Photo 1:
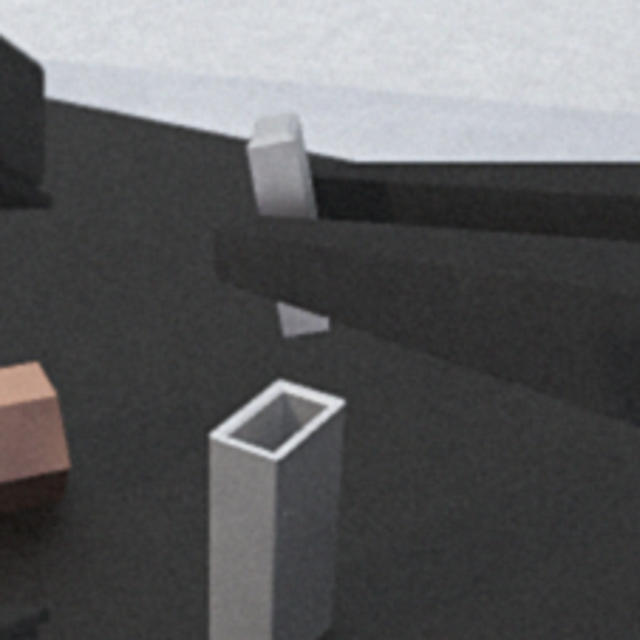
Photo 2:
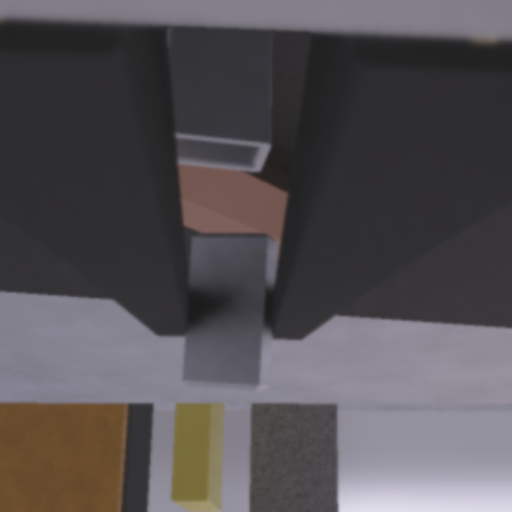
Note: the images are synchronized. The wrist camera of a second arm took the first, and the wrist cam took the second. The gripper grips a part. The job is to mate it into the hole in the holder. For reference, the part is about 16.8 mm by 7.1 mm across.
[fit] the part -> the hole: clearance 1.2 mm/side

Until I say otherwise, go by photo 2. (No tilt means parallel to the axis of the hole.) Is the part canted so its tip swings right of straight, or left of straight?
Right
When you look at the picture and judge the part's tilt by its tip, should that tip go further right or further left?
The tip should go further left.
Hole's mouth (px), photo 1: (278, 418)
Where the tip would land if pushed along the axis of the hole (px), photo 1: (304, 441)
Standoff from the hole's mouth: 23 mm
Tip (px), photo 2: (235, 234)
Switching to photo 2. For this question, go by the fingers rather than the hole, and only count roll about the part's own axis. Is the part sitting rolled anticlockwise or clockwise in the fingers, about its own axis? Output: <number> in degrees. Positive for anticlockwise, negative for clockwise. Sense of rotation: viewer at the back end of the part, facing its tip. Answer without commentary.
+20.1
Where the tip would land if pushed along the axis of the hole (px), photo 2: (238, 139)
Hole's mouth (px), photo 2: (214, 153)
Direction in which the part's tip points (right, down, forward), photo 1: [0.22, 0.91, 0.36]
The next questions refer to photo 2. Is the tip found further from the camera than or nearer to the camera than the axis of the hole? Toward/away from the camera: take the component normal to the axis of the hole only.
Nearer
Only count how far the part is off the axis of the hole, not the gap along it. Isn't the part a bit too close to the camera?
Yes
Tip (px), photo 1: (309, 320)
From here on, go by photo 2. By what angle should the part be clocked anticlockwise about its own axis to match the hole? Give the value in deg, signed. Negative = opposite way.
-28.4
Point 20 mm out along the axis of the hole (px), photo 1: (282, 315)
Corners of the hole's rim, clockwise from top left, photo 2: (174, 138), (260, 147), (252, 167), (170, 158)
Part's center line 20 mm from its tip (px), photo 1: (287, 201)
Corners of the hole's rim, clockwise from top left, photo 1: (225, 434), (283, 388), (329, 402), (273, 450)
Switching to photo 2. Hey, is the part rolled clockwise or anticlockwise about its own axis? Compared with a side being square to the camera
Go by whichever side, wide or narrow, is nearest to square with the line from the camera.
Anticlockwise
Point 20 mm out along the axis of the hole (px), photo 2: (211, 234)
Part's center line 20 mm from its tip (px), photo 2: (229, 329)
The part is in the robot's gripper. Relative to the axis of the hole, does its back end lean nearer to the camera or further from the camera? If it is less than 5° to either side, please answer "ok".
Further
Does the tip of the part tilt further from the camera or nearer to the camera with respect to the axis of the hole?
Nearer
